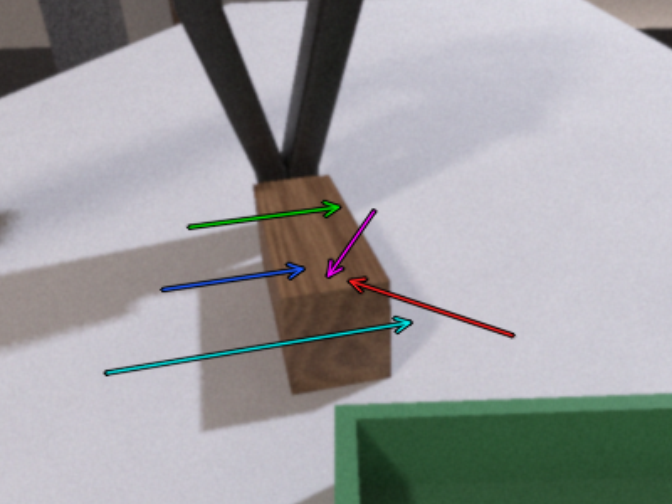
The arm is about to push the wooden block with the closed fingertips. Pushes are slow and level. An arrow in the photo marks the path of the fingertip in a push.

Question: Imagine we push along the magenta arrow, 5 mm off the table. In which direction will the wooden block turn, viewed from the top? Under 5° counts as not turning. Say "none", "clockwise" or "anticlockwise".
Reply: anticlockwise
